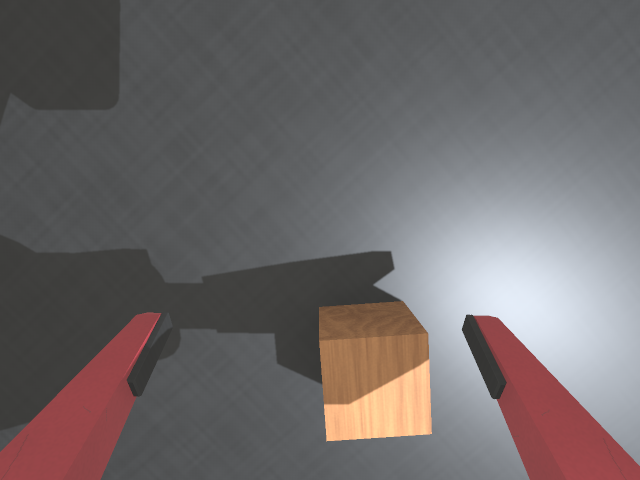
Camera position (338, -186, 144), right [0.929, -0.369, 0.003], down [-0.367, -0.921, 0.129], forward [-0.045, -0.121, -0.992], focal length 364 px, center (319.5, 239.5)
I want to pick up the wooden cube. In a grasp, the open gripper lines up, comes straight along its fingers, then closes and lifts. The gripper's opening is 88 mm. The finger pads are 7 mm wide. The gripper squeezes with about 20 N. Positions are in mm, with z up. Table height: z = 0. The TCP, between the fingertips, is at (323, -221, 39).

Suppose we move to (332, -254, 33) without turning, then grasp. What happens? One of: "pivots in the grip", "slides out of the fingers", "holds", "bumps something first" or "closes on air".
holds
